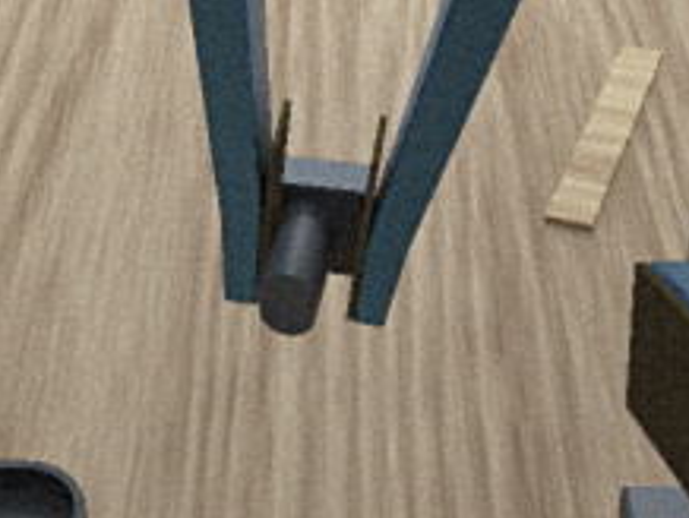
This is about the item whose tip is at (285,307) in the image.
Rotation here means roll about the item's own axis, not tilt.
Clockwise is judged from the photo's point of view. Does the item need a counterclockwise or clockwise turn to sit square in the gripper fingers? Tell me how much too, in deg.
clockwise, 7°
